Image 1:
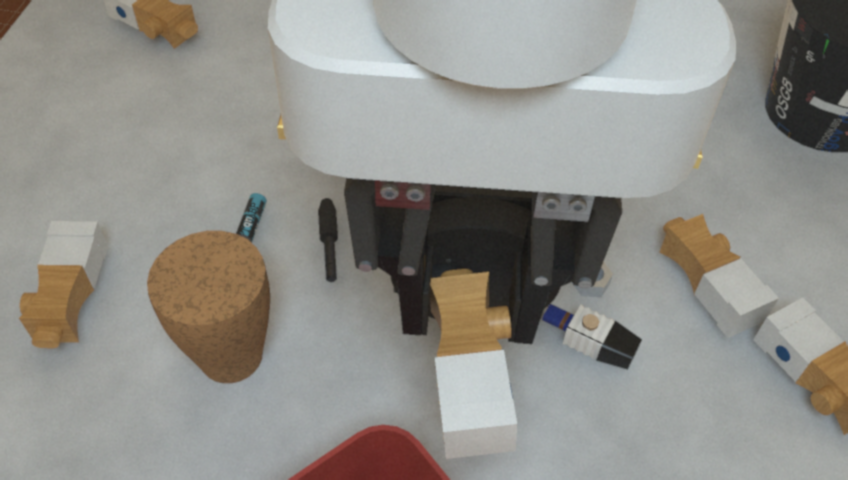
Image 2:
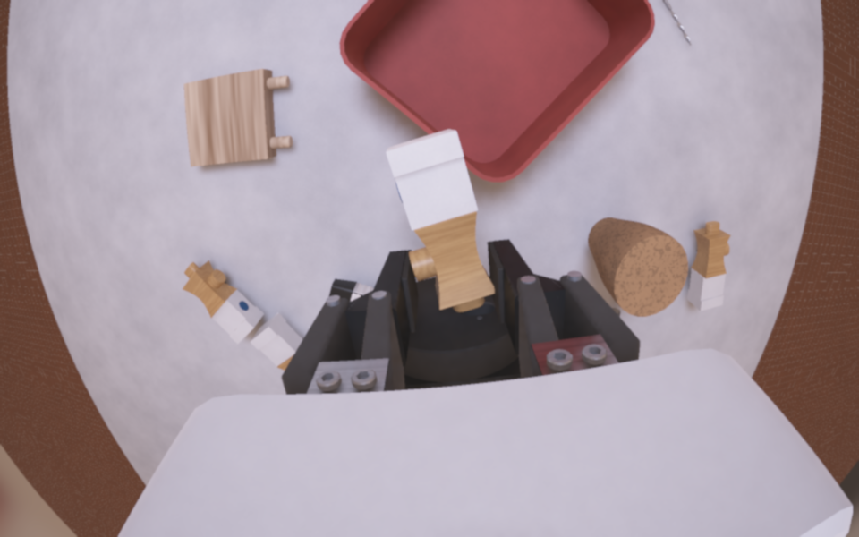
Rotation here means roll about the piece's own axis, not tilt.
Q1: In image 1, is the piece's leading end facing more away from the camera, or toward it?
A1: Away
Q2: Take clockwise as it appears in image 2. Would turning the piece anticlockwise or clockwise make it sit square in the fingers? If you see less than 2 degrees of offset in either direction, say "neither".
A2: Clockwise
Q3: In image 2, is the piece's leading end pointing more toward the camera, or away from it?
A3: Away
